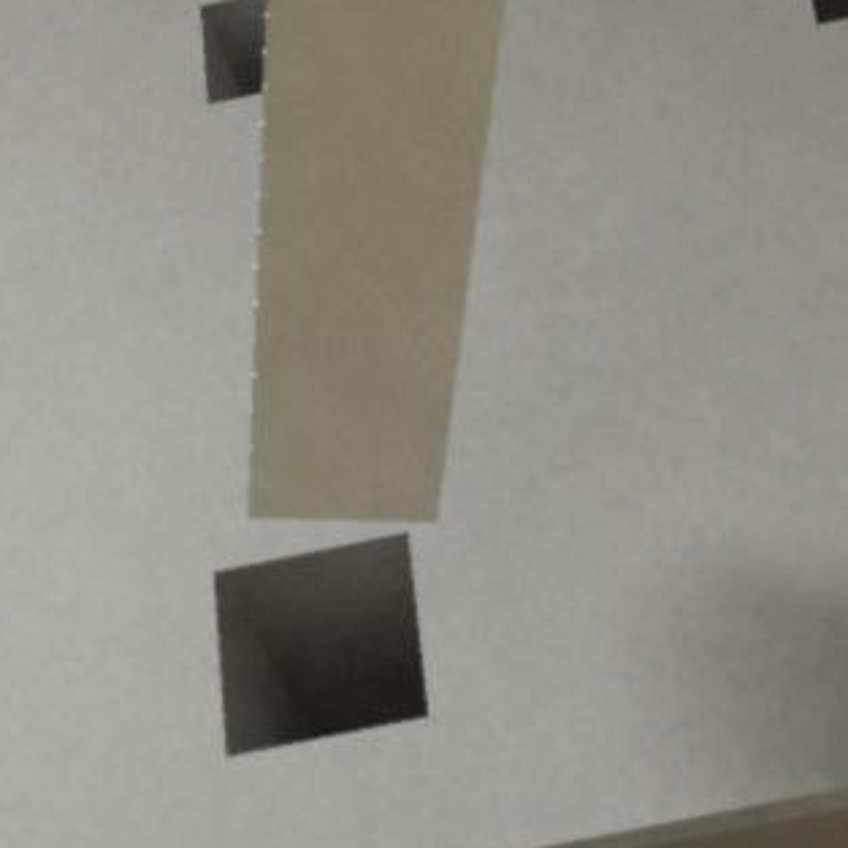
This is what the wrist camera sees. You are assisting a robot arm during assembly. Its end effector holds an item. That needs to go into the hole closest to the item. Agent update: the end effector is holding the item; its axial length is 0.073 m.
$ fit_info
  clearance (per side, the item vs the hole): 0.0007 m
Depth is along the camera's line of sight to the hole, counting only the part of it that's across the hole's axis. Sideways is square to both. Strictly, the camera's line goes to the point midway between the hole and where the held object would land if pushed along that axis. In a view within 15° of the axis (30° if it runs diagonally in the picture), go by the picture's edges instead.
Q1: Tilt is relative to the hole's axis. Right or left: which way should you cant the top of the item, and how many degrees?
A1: Left, 16.2 degrees
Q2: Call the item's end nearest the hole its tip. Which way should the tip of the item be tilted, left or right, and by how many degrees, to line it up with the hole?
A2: Right, 16.2 degrees
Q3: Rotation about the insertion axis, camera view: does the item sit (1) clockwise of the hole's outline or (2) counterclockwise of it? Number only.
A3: 1
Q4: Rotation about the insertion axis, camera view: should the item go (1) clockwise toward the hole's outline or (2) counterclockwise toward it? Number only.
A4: 2
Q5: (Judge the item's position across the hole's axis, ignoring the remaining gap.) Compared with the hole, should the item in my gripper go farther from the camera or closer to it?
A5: It should go closer to the camera.
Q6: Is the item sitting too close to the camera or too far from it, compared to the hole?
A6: Too far
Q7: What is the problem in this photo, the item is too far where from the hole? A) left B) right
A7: B
